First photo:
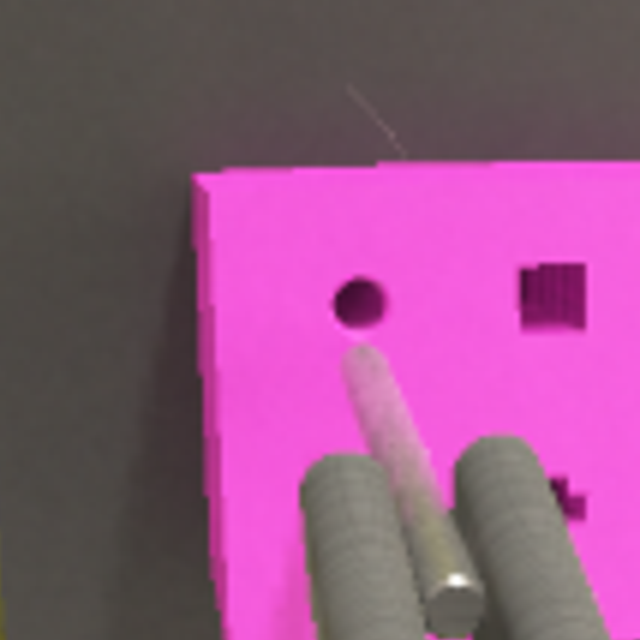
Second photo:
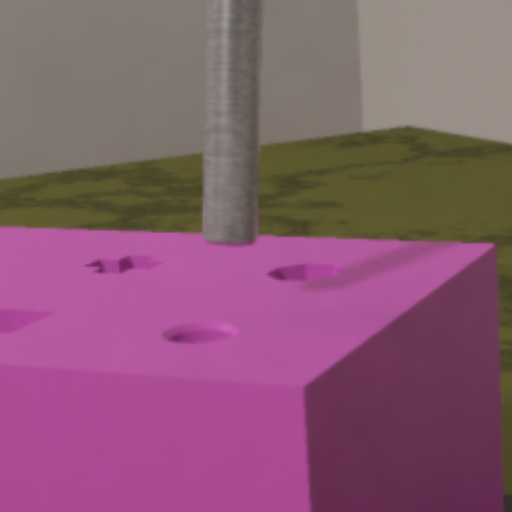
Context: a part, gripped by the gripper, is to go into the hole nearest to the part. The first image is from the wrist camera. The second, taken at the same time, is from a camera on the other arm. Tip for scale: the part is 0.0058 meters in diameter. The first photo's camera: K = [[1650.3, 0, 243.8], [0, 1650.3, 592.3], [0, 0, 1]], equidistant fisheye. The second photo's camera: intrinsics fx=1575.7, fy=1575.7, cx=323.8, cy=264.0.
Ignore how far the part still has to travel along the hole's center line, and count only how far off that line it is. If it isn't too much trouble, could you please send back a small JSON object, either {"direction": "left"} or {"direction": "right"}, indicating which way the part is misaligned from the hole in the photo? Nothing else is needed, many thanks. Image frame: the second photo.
{"direction": "right"}
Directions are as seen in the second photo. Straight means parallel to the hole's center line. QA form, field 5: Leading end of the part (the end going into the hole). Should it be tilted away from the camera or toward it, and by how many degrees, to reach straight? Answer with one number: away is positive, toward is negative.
6.0°
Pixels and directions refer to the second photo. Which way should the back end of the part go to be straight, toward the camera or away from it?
Toward the camera, by 6.0°.
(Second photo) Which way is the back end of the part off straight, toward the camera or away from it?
Away from the camera, by 6.0°.
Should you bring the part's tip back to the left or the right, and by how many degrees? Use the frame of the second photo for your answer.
The right, 5.1°
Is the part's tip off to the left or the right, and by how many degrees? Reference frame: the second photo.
The left, 5.1°
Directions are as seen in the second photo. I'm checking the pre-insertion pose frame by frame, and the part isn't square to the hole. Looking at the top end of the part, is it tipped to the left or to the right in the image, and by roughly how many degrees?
To the right, about 5.1°
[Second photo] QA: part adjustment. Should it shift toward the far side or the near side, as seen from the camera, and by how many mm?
Near side, 5.0 mm
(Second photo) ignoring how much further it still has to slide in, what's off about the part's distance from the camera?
it's too far
